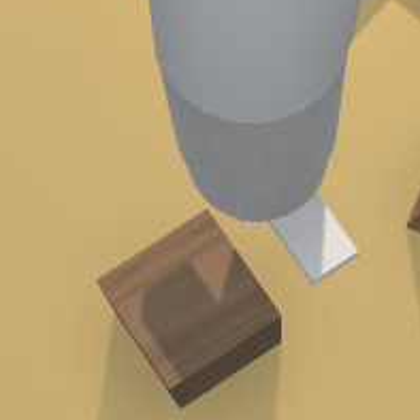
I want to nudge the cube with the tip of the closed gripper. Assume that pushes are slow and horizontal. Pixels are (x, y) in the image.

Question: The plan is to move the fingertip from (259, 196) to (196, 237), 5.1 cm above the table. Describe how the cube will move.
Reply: It slides, and turns counterclockwise by about 10° (seen from above).
